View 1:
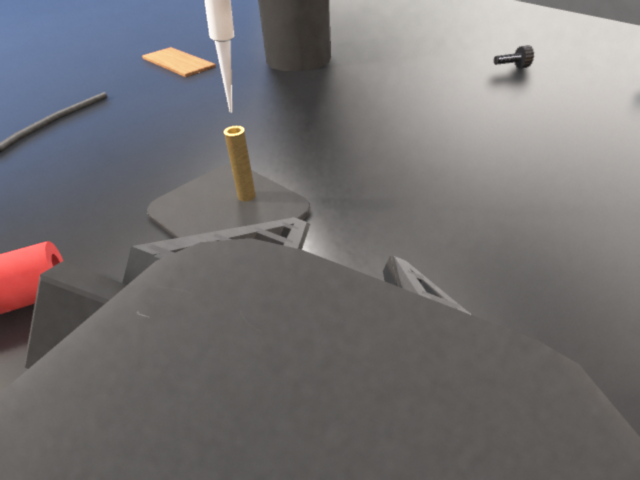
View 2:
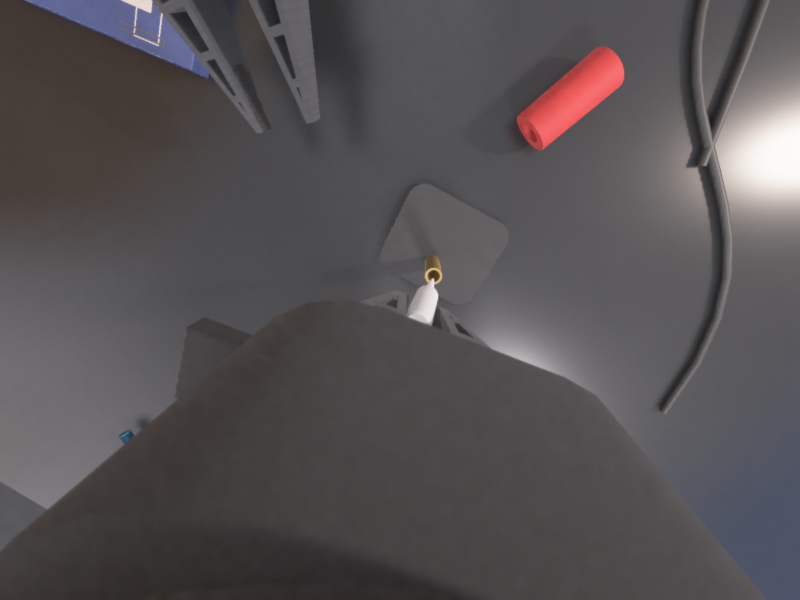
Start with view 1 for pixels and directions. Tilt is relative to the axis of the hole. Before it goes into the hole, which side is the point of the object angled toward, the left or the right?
It's angled toward the left.
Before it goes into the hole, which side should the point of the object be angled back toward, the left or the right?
It should be angled back toward the right.
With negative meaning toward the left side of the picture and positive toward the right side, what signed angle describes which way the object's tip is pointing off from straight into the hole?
-4°
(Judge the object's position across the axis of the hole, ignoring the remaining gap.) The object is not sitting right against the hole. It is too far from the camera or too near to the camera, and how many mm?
Too near to the camera, by 1.1 mm.
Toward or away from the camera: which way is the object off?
Toward the camera
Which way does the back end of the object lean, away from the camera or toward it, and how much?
Toward the camera, 5 degrees.
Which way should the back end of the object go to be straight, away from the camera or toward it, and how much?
Away from the camera, 5 degrees.
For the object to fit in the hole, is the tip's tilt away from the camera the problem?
Yes
